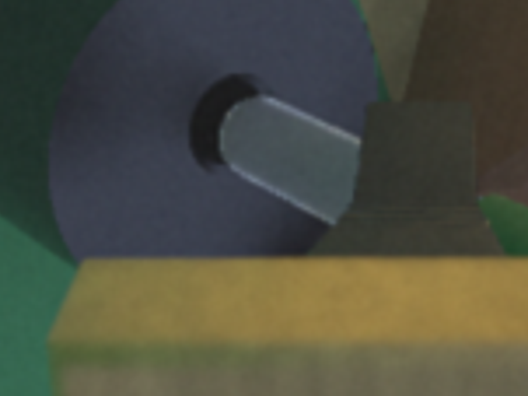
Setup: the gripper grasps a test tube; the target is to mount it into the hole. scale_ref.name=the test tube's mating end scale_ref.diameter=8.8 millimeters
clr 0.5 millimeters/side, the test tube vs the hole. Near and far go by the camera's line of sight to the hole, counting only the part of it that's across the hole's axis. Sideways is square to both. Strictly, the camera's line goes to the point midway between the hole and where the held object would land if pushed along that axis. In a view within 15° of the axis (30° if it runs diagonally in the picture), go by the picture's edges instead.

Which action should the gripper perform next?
It's lined up and straight, so guide it straight in.
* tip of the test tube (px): [250, 133]
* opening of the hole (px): [234, 124]
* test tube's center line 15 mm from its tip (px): [333, 175]
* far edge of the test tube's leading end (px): [275, 146]
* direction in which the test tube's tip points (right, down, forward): [-0.65, -0.27, 0.71]
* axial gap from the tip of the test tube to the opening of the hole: 3.3 mm
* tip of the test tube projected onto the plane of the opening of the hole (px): [233, 124]
